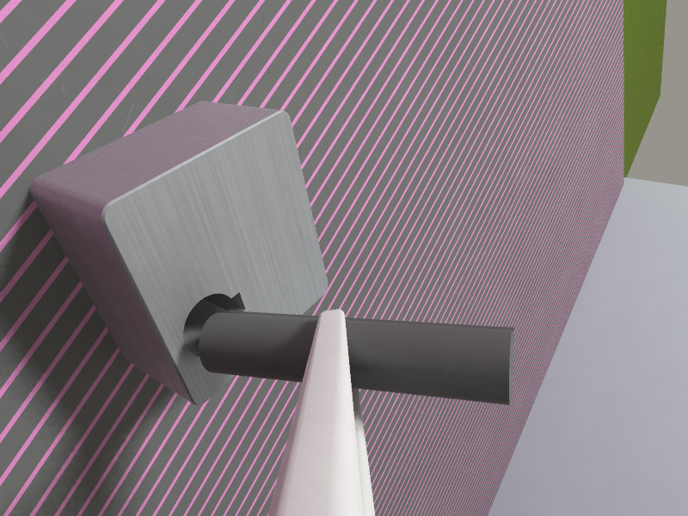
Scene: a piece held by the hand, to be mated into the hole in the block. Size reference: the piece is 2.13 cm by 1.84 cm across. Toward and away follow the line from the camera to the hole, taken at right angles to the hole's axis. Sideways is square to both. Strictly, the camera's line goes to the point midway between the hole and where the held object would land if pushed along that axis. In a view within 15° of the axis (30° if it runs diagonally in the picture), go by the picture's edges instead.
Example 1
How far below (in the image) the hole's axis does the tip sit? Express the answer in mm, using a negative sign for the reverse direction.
+4
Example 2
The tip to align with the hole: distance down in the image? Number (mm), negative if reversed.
-4
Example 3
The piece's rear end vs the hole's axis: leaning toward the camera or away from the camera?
away
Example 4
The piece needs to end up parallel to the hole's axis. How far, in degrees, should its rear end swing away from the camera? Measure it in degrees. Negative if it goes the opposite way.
-9
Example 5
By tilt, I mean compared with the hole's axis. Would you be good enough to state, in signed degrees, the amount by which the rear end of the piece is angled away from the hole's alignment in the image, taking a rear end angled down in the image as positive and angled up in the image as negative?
-19°
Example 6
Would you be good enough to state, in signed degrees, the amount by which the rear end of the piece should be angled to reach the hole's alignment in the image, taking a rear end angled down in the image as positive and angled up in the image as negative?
+19°
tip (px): [217, 342]
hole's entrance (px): [211, 325]
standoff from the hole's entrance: 4 mm
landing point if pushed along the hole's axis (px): [207, 337]
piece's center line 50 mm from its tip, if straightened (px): [342, 408]
